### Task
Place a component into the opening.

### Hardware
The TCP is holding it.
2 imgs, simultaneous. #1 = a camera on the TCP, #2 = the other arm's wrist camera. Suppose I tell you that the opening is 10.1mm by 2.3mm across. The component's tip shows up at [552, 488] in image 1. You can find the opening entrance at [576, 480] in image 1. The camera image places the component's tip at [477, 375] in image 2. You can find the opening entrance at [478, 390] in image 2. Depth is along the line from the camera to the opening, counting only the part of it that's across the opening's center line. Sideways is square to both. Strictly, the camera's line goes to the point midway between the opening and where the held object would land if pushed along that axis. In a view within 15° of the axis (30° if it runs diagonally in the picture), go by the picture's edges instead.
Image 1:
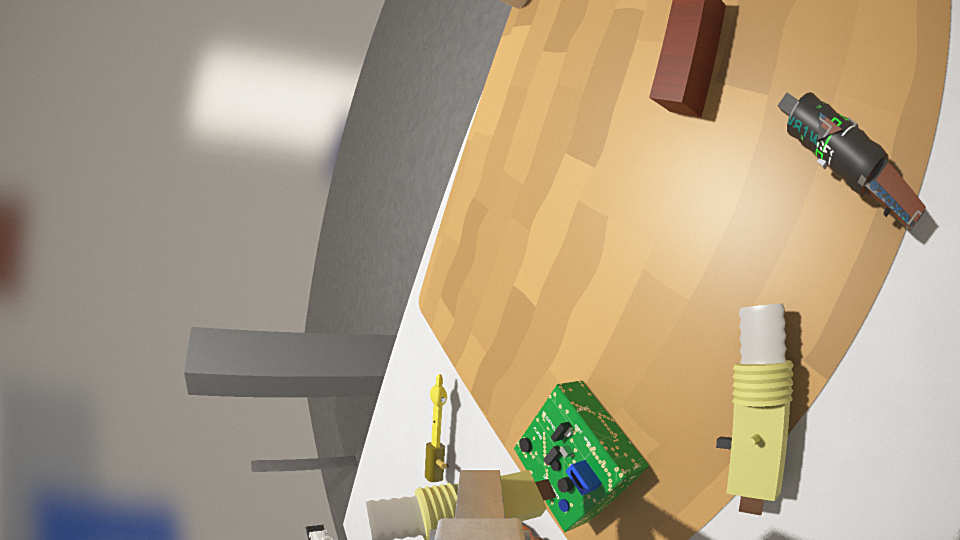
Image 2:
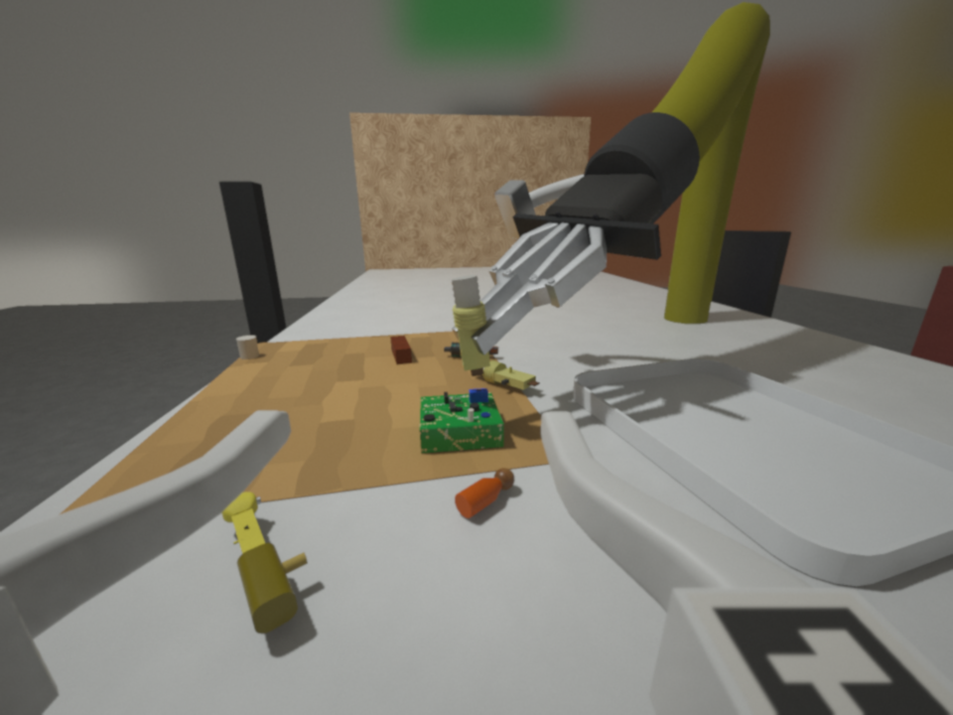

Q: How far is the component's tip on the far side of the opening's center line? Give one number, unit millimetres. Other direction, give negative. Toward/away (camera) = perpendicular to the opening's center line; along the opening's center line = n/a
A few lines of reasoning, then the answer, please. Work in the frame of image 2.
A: Image 2: tip at [477, 375], opening at [478, 390]
Image 1: tip at [552, 488], opening at [576, 480]
Let g be the gap along the axis, d the offset away from image 2's camera, and s the offset to the right in image 2
s ≈ -0.4 mm
In image 2 it looks 10.4 mm out along the axis: 0.92 g + 0.39 d = 10.4
In image 1 it looks 10.2 mm out along the axis: 0.74 g - 0.66 d - 0.15 s = 10.2
Solving: g = 12.1 mm, d = -1.8 mm
Final answer: -1.8
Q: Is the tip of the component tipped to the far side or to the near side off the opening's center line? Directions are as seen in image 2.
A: far side
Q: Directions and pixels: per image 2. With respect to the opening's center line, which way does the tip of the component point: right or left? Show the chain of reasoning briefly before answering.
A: Tip at [477, 375]
50 mm back along its center line: [468, 309]
If it were straight, that would be at [477, 304]
The difference has a component of 8.2 px left
At about 1.53 px/mm, that's 8.2 / 1.53 = 5.4 mm
Its back end leans asin(5.4 / 50) = 6° that way, so its tip points right
Final answer: right
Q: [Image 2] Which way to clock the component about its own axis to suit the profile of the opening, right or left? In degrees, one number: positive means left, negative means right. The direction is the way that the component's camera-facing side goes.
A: +1
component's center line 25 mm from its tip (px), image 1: [493, 502]
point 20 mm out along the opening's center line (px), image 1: [539, 492]
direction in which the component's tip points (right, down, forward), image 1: [0.94, 0.00, 0.35]
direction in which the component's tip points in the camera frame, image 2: [0.12, 0.86, 0.50]
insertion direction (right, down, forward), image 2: [0.01, 0.95, 0.33]
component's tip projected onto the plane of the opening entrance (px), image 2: [478, 391]
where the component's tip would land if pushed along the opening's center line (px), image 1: [573, 481]
